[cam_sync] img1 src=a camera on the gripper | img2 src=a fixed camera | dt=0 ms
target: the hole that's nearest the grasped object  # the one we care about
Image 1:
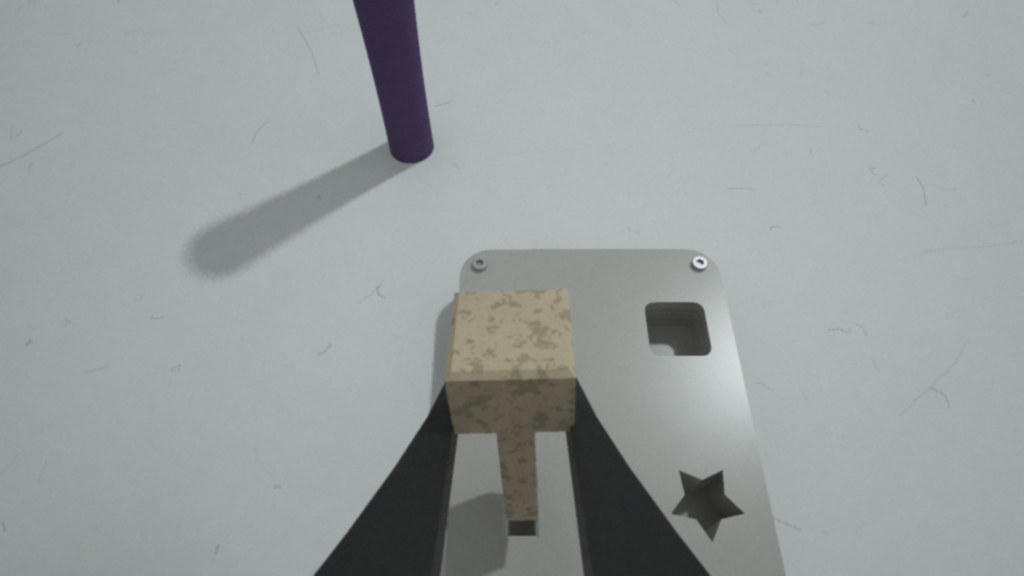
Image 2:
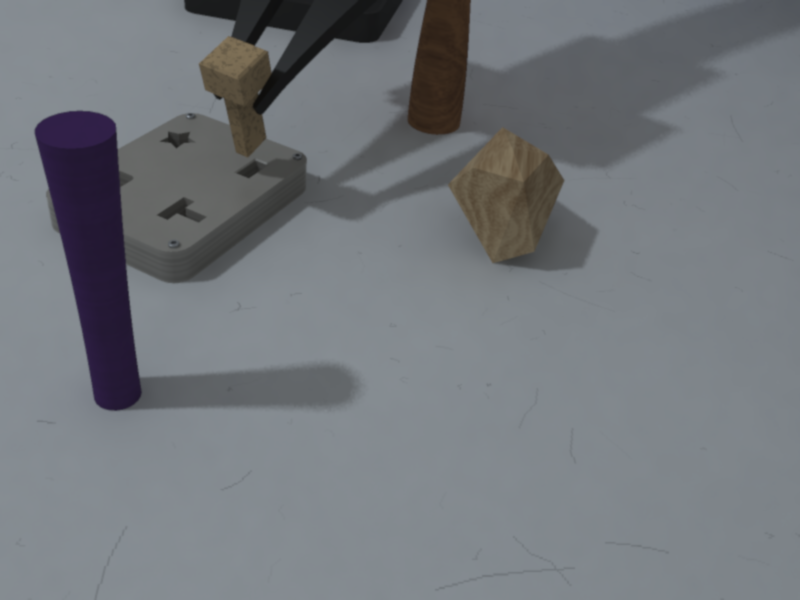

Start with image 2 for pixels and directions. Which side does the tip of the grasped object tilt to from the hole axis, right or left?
Right
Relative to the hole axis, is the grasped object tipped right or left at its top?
Left
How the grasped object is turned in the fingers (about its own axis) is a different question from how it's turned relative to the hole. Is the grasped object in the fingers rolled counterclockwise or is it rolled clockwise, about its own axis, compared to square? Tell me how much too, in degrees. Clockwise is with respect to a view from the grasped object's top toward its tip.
0 degrees
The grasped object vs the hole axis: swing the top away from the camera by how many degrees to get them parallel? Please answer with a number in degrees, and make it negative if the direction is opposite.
15
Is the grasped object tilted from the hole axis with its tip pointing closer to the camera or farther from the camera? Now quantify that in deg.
Farther, 15 degrees
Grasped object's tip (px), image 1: x=521, y=489
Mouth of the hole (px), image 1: x=520, y=501
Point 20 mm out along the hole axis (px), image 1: x=521, y=478
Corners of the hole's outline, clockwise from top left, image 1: x=505, y=470, x=534, y=470, x=536, y=535, x=505, y=535
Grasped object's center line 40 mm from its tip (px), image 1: x=512, y=363
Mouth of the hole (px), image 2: x=252, y=168
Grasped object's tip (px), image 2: x=251, y=145
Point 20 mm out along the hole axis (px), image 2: x=251, y=127
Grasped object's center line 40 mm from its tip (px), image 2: x=236, y=72
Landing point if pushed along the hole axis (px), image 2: x=251, y=167
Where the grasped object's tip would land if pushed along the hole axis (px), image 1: x=521, y=502
